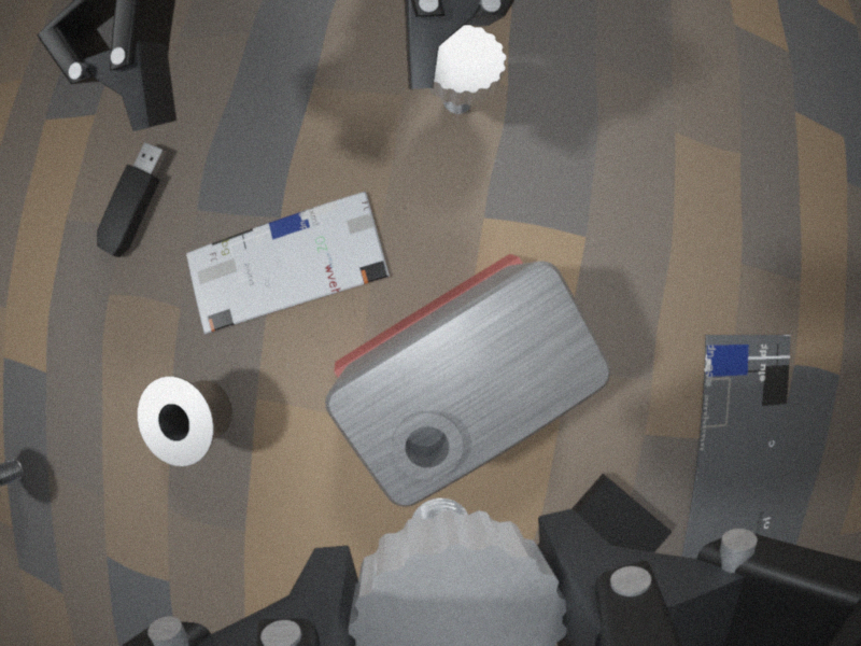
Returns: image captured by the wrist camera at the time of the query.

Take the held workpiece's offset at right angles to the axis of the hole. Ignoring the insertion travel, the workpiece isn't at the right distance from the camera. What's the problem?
It's too far from the camera.

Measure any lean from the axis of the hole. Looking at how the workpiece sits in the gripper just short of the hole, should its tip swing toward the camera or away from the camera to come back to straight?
Its tip should swing 4° toward the camera.

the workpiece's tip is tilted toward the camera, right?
no
